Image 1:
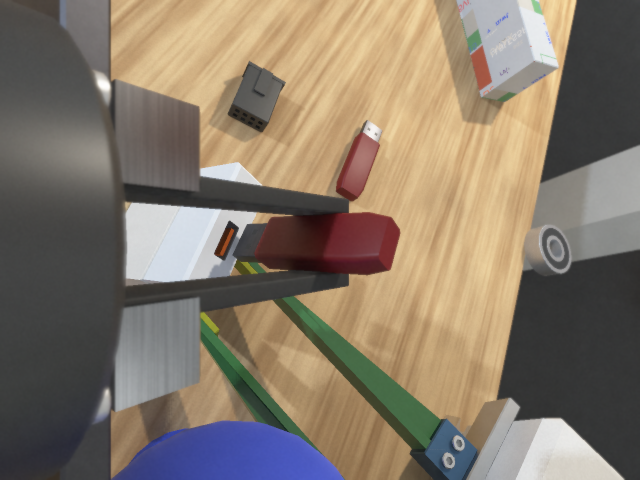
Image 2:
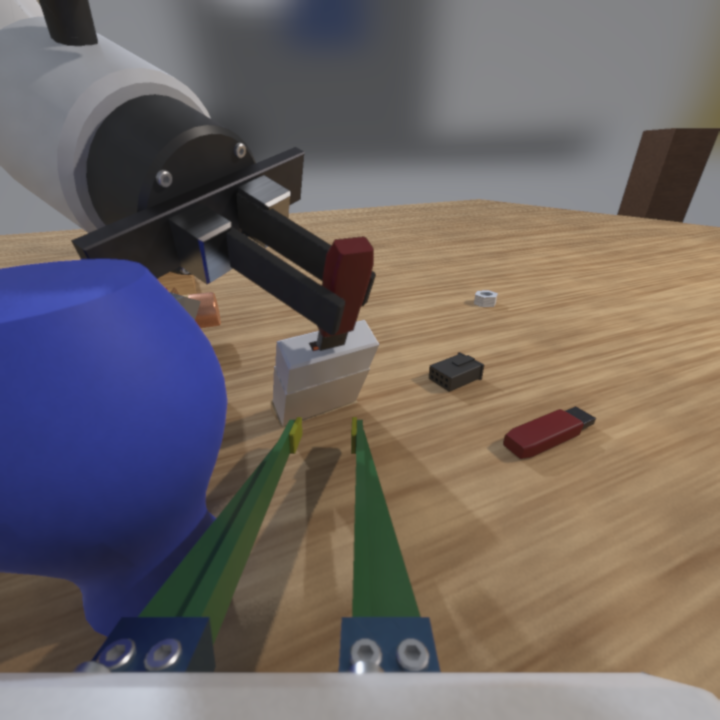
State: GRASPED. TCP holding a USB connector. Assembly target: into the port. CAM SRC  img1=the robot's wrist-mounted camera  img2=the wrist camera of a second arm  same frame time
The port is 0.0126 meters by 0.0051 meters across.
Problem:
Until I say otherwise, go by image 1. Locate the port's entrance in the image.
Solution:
(226, 240)
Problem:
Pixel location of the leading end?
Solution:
(243, 242)
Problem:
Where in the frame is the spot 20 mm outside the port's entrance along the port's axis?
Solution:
(272, 240)
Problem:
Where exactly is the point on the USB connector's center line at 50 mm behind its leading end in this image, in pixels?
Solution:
(381, 243)
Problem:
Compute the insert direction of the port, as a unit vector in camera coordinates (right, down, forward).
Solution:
[-0.81, -0.01, 0.59]
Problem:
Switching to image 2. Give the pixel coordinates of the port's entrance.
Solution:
(323, 343)
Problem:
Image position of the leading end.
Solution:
(330, 344)
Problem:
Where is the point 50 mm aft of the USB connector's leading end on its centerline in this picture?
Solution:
(352, 250)
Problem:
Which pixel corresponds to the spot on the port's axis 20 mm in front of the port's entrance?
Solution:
(330, 314)
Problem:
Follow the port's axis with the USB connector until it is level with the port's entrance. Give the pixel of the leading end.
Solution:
(329, 349)
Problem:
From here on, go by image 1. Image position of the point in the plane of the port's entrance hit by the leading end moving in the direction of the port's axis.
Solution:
(236, 242)
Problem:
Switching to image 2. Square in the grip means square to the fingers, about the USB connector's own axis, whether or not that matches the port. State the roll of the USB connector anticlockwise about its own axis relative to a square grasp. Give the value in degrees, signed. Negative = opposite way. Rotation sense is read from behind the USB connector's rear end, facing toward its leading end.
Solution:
-31
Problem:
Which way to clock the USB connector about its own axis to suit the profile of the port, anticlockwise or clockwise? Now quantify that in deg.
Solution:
anticlockwise, 2 degrees
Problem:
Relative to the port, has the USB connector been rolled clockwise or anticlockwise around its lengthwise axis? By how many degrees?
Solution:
clockwise, 2 degrees
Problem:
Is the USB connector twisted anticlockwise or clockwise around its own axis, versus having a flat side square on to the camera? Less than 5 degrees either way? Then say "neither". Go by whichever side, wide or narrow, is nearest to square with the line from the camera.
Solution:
anticlockwise
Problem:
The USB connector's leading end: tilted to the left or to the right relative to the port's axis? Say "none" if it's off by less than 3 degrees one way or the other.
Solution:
none
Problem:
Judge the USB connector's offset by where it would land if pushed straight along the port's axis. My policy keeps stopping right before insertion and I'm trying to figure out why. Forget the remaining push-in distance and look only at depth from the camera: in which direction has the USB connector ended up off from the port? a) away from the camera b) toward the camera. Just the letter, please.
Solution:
b
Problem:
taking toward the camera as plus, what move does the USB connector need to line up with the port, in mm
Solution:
-2.3 mm
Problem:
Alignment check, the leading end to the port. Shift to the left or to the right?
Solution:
left
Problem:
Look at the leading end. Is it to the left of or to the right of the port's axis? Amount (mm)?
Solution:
right, 3.2 mm
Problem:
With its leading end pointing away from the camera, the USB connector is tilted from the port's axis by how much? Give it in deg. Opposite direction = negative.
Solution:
-1
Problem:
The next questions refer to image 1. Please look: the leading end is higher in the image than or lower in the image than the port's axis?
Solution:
lower
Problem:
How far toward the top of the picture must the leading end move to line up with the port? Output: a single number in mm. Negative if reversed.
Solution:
0.6
